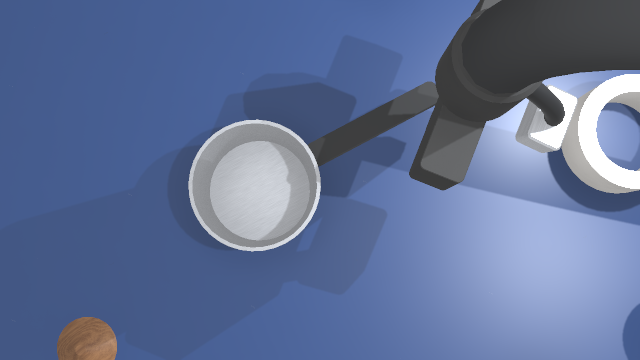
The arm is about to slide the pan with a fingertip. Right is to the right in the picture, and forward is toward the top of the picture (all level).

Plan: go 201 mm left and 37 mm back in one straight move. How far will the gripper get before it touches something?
About 21 mm
